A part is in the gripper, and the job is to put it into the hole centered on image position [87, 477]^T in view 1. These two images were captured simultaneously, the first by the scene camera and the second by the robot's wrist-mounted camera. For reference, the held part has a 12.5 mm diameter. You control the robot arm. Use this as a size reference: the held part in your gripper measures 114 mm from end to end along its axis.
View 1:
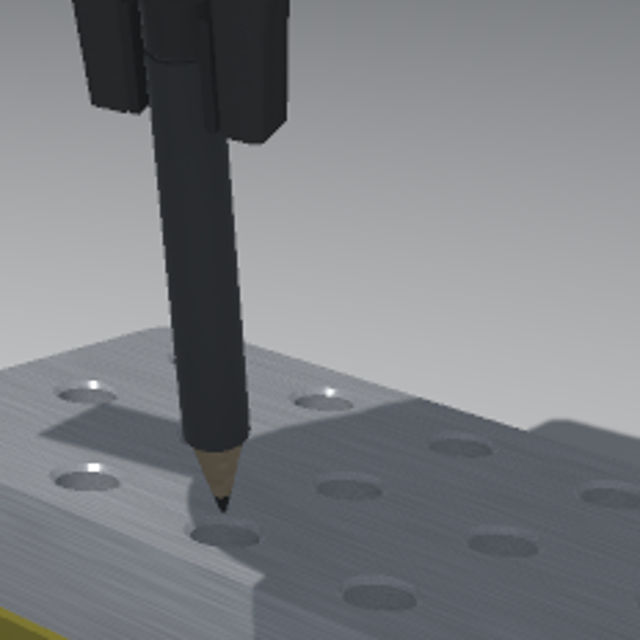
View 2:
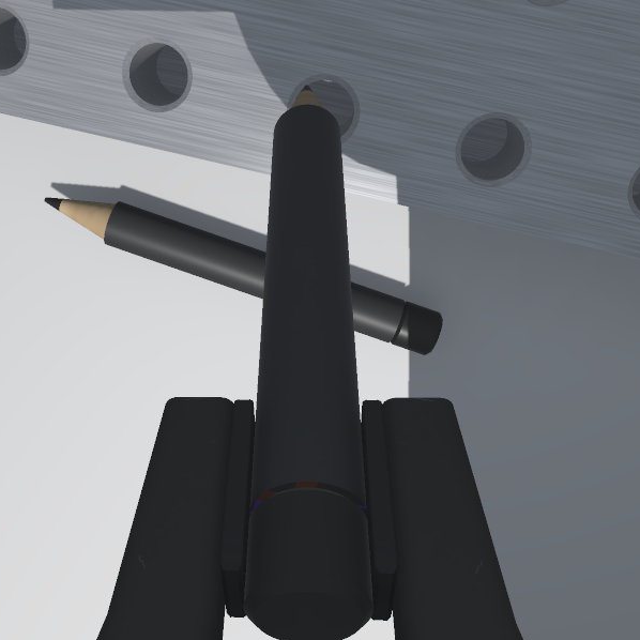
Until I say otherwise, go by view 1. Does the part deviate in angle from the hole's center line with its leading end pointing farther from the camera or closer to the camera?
Farther

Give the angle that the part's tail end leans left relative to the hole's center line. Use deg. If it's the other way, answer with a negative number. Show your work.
Leading end at (223, 510)
50 mm back along its center line: (204, 299)
If it were straight, that would be at (235, 256)
The difference has a component of 31.2 px left
At about 5.61 px/mm, that's 31.2 / 5.61 = 5.6 mm
Its tail end leans asin(5.6 / 50) = 6° that way, so its leading end points right
So: 6

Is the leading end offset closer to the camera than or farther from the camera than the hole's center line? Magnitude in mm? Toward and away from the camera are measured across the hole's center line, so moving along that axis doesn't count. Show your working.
View 1: leading end at (223, 510), hole at (87, 477)
View 2: leading end at (306, 87), hole at (157, 75)
Let g be the gap along the axis, d the offset away from view 1's camera, and s the offset to the right in view 1
s ≈ 26.3 mm
In view 1 it looks -5.4 mm out along the axis: 0.93 g + 0.36 d - 0.01 s = -5.4
In view 2 it looks 10.1 mm across the axis (down is positive): -0.96 d - 0.29 s = 10.1
Solving: g = 1.6 mm, d = -18.5 mm
So: Closer, 18.5 mm

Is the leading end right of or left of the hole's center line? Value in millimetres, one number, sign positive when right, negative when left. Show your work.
Leading end at (223, 510), hole at (87, 477)
Gap along the axis ≈ 1.8 mm
Pushed straight in, it lands at (223, 519)
Its miss has a component of 136.8 px right
Scale that way ≈ 5.19 px/mm
Offset = 136.8 / 5.19 = 26.4 mm
So: 26.4
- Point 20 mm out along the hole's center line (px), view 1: (90, 381)
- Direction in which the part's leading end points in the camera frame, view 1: [0.14, 0.80, 0.58]
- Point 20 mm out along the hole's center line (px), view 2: (129, 82)
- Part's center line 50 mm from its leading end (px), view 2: (307, 229)
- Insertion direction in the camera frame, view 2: [0.14, -0.36, 0.92]
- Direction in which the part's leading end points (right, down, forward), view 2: [0.04, -0.66, 0.75]
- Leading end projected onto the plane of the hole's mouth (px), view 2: (307, 87)
